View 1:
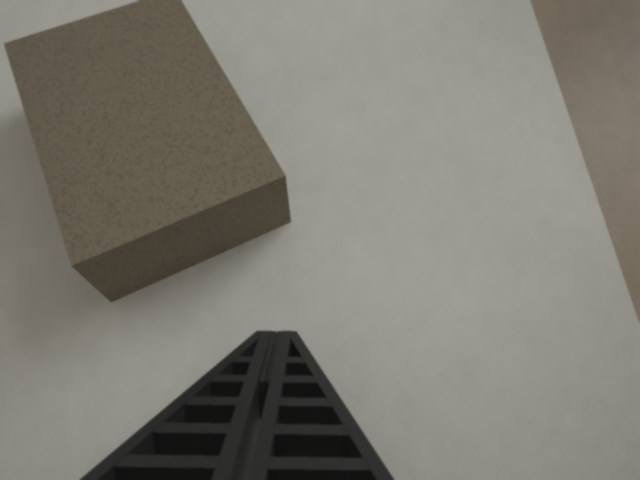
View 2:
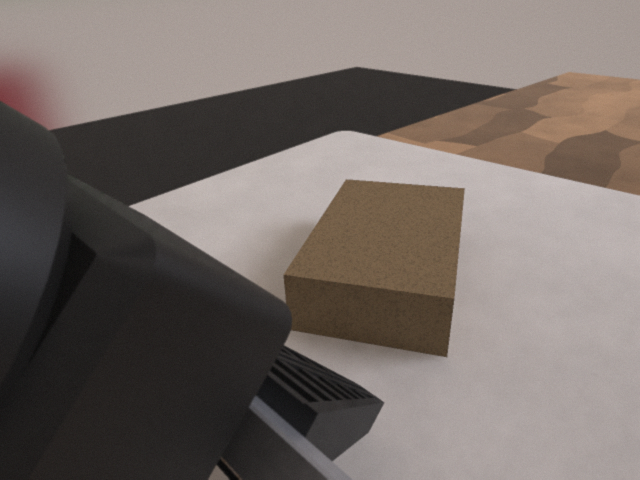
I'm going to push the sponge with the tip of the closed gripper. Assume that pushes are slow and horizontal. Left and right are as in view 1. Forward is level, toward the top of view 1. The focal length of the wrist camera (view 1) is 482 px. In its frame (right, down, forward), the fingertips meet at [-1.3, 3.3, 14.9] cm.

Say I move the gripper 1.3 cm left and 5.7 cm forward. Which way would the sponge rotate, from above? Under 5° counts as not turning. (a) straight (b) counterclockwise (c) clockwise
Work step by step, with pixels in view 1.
The push goes from [277, 347] to [247, 193].
In view 1, it goes mostly up.
The center of mass is at [145, 131]. Projected to the push's height, it's at [147, 135].
The push's line passes right of the center of mass.
Pushing up, right of the center of mass, turns it counterclockwise.
Answer: b
